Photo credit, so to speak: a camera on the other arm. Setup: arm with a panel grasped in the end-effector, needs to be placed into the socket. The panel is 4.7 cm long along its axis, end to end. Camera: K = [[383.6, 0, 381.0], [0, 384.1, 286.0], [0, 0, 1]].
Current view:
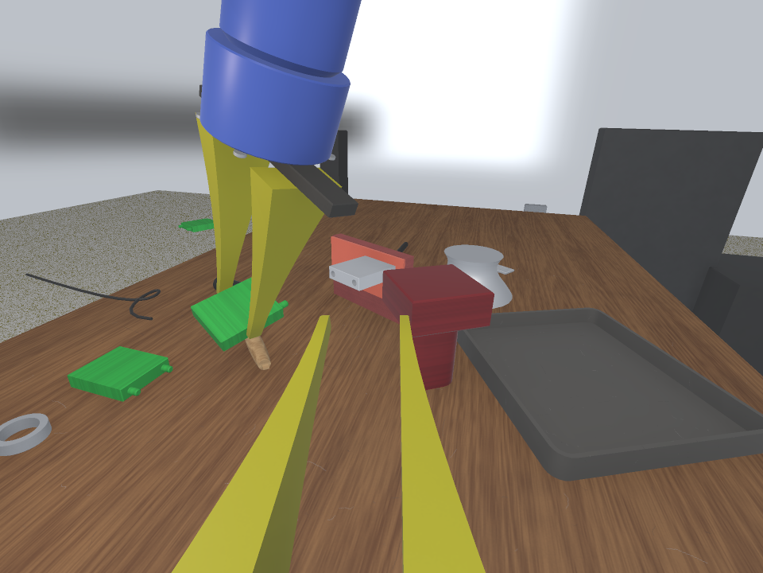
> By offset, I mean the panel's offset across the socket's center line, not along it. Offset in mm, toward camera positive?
-2.6 mm

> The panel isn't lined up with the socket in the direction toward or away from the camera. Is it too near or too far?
Too far

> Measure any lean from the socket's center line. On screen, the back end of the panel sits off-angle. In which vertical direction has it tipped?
Down

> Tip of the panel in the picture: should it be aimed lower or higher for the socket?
lower

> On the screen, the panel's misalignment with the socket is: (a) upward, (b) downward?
(a) upward

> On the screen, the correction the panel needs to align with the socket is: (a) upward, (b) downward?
(b) downward

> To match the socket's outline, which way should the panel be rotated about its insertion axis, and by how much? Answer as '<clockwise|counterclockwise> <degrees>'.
counterclockwise 19

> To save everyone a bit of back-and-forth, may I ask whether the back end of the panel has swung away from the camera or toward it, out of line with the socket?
Away

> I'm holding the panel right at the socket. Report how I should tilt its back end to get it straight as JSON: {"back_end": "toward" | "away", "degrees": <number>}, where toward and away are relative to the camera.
{"back_end": "toward", "degrees": 6}

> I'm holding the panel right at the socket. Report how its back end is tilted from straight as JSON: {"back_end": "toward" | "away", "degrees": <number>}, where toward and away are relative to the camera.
{"back_end": "away", "degrees": 6}
